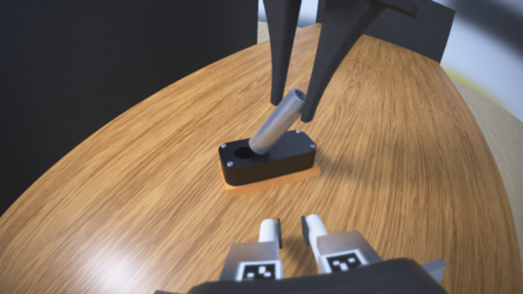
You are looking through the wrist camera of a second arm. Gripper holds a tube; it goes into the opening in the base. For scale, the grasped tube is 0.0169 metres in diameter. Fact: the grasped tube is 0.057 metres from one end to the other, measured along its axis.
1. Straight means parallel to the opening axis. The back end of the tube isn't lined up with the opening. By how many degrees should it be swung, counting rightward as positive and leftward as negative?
-31°
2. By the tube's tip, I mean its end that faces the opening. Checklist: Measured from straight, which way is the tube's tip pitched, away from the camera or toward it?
The tip is pitched 16° away from the camera.
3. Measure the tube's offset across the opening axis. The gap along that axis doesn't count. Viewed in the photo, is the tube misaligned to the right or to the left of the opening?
Right
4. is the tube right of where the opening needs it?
yes
